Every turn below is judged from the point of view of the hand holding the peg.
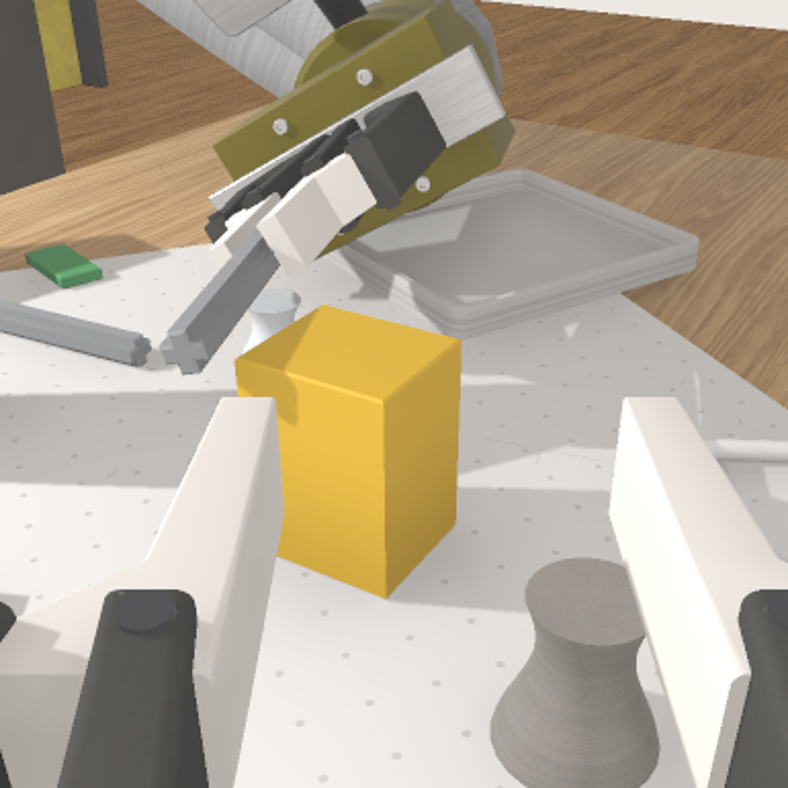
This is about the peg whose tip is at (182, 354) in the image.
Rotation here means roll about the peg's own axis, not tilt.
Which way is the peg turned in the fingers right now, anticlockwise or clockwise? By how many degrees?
18 deg anticlockwise
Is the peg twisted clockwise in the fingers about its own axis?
No
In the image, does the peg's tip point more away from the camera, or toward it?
Toward
